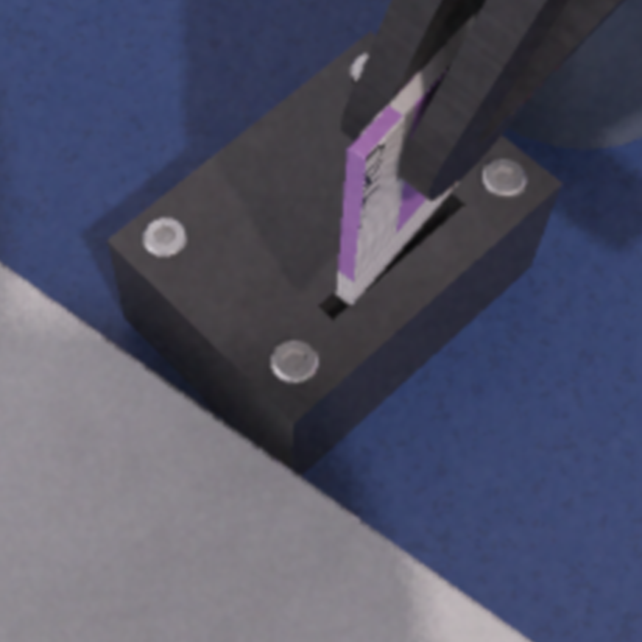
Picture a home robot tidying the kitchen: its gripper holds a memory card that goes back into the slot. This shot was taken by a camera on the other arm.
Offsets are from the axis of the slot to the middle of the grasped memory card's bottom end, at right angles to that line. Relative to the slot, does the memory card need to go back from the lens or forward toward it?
Back from the lens, 5.7 mm.

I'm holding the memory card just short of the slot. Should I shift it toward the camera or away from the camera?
I should shift it away from the camera.

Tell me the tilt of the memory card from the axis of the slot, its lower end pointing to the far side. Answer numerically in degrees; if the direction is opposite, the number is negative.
1

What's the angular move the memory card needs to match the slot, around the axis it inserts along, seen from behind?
7 degrees clockwise

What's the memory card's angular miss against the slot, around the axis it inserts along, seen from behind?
7 degrees counterclockwise

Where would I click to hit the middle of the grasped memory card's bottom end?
(407, 227)

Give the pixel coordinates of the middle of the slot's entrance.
(392, 254)

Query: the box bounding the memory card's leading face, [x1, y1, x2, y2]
[336, 154, 475, 305]

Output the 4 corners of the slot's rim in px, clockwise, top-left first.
(317, 306), (450, 191), (465, 204), (332, 320)

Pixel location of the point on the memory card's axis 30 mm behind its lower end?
(432, 80)

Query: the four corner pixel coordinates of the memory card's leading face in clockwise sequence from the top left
(460, 154), (475, 163), (351, 305), (336, 295)

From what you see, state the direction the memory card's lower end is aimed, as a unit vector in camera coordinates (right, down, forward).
[0.07, 0.46, 0.88]

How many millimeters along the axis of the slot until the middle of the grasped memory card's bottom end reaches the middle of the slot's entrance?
17.4 mm

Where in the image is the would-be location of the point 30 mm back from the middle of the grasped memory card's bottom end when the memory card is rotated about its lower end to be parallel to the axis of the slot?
(436, 75)

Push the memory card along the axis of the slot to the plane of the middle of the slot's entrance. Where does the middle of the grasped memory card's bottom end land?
(394, 294)
